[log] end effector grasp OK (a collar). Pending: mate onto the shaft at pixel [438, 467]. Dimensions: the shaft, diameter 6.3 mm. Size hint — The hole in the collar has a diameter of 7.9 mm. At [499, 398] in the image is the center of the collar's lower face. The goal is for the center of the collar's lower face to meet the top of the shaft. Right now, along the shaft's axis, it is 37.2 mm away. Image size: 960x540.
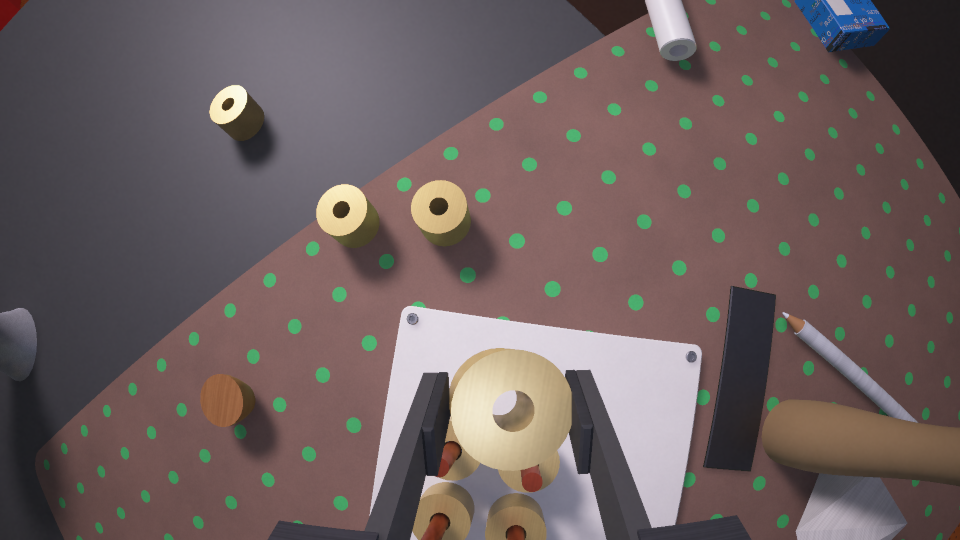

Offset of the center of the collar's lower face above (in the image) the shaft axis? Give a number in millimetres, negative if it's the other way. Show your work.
Leading end at [499, 398], shaft at [438, 467]
Gap along the axis ≈ 37.2 mm
Pushed straight on, it lands at [502, 391]
Its miss has a component of 77.3 px up in the image
Scale that way ≈ 3.22 px/mm
Offset = 77.3 / 3.22 = 24.0 mm
Final answer: 24.0
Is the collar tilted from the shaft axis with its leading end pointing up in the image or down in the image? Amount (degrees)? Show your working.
Leading end at [499, 398]
20 mm back along its center line: [512, 410]
If it were straight, that would be at [496, 404]
The difference has a component of 6.5 px down in the image
At about 5.29 px/mm, that's 6.5 / 5.29 = 1.2 mm
Its rear end leans asin(1.2 / 20) = 3° that way, so its leading end points up in the image
Final answer: Up, 3°
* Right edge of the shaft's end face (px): [449, 467]
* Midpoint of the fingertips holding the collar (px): [507, 392]
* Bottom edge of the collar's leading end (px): [499, 447]
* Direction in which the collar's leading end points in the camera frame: [-0.08, 0.16, 0.98]
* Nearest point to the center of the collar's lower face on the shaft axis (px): [415, 497]
